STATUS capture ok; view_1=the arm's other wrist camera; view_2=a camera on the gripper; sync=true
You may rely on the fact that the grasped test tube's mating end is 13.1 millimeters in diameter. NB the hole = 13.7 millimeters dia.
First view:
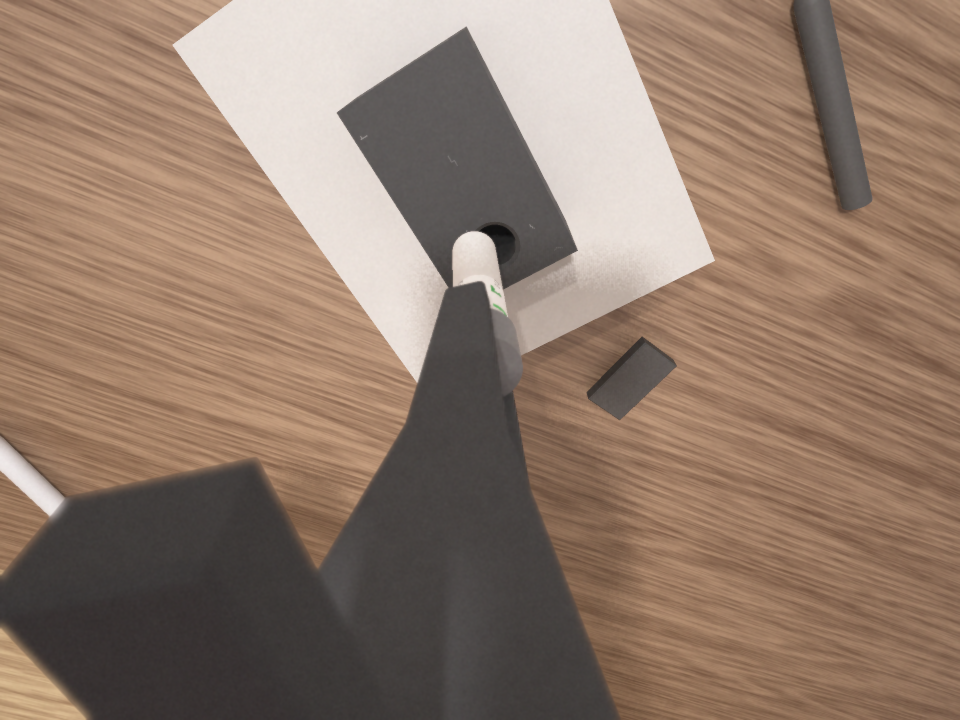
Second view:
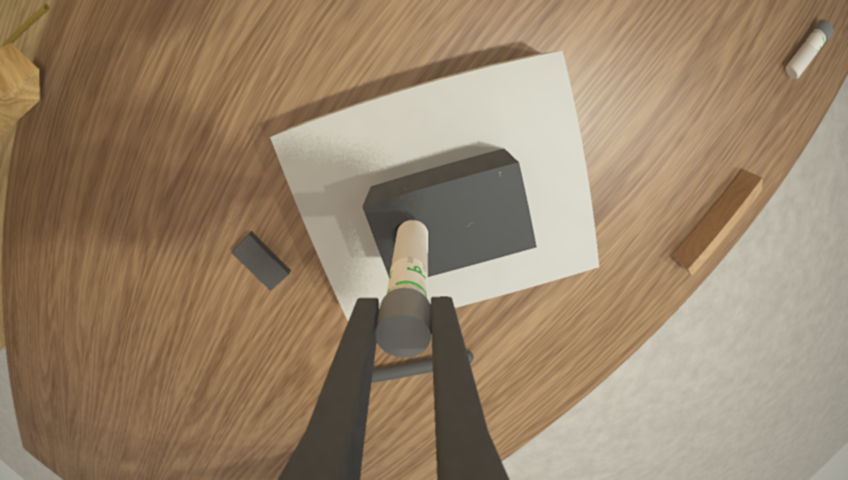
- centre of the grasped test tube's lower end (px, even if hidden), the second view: [412, 233]
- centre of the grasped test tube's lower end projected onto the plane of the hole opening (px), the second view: [413, 225]
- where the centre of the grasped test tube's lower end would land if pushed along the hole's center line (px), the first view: [474, 241]
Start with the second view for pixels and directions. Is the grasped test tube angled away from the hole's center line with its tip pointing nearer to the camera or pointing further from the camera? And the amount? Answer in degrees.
nearer, 2°
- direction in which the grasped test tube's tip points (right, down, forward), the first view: [-0.04, -0.50, 0.86]
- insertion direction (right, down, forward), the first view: [0.00, -0.49, 0.87]
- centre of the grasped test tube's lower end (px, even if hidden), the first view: [474, 251]
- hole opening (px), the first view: [494, 246]
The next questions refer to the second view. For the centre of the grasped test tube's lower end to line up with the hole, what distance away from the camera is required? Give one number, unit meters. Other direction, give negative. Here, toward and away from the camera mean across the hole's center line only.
0.006
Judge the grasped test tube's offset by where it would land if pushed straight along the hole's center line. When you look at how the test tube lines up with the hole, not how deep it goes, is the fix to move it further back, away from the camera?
Yes
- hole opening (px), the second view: [406, 237]
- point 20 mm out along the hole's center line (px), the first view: [496, 269]
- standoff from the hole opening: 0.009 m
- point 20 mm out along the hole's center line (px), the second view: [404, 257]
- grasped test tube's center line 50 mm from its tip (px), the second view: [406, 298]
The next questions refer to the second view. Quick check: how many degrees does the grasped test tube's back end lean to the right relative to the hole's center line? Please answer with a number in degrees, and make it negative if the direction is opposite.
-1
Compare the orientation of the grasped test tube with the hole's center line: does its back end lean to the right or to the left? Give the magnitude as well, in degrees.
left, 1°
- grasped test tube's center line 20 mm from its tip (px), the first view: [476, 276]
